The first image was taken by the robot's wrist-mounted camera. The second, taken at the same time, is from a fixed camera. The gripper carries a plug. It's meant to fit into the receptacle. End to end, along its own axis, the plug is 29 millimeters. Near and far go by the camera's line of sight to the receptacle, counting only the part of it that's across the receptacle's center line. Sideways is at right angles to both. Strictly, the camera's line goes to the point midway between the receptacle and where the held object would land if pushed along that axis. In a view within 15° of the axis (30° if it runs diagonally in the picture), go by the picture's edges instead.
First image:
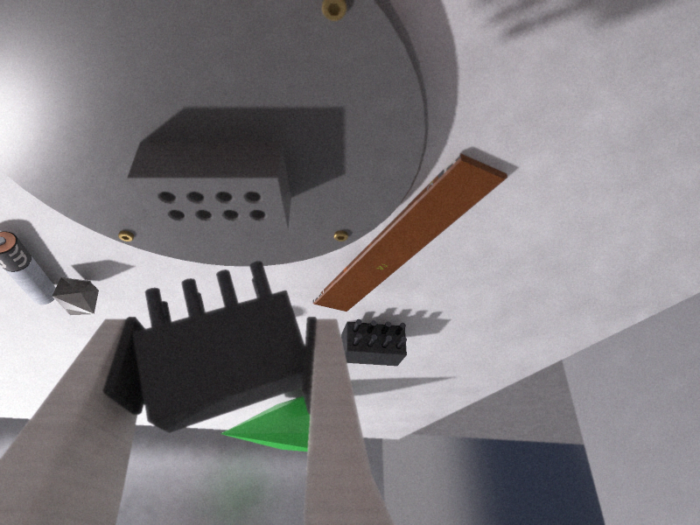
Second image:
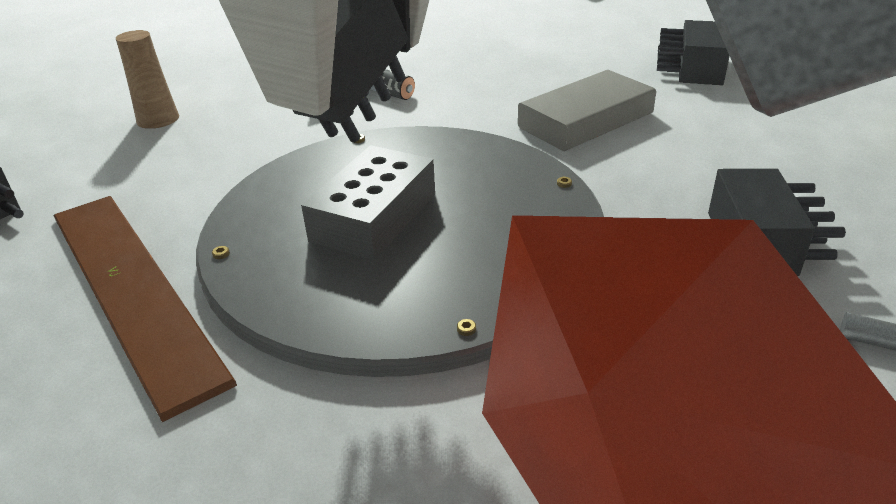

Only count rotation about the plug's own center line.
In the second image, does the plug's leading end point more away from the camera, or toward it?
Away
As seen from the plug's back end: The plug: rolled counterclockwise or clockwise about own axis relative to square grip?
Clockwise
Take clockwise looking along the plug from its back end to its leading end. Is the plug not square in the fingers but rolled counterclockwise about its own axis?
No
